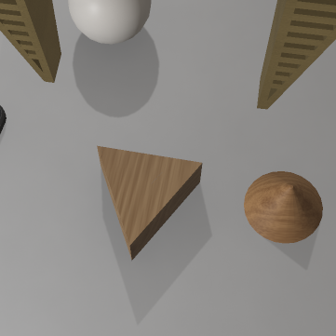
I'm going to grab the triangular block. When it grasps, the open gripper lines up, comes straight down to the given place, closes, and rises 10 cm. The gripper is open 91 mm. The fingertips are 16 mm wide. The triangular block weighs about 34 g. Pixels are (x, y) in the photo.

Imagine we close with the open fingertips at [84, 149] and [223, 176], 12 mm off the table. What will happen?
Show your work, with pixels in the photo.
Way in: clear.
The fingers overlap it by 17 mm from their tips.
Width at the pads: 65 mm
Once gripped, the pads press on it head-on.
Weight: about 34 g
Center of mass: [143, 193], 19 mm horizontally from the middle of where it's gripped
The pads can hold that.
Answer: It's held firmly, and lifts cleanly.
